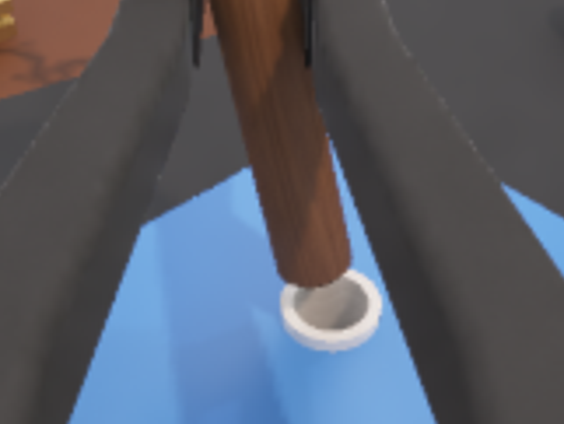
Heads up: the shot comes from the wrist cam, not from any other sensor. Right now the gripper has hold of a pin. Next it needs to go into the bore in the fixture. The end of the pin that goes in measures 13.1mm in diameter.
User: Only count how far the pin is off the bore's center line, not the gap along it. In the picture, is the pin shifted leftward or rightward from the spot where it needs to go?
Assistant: It's shifted leftward.
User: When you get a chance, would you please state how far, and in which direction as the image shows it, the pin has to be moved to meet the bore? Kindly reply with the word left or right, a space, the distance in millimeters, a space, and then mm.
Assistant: right 3.0 mm
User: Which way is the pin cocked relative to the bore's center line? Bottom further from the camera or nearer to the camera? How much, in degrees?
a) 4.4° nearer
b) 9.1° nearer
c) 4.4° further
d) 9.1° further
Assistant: b
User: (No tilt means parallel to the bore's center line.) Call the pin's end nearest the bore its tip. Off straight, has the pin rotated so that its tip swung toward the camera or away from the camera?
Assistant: Toward the camera
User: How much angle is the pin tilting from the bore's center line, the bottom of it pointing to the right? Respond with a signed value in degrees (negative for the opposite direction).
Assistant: 13.3
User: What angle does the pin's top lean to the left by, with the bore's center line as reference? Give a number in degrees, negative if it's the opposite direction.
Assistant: 13.3
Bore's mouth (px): (331, 302)
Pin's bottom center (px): (316, 270)
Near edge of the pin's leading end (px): (313, 288)
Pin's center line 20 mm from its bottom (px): (294, 174)
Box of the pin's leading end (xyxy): [288, 252, 344, 288]
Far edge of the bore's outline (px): (333, 274)
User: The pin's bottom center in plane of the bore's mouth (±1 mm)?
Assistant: No
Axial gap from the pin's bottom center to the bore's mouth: 9.1 mm
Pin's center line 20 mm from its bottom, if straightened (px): (322, 185)
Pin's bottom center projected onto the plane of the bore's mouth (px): (314, 303)
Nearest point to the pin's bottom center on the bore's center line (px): (334, 268)
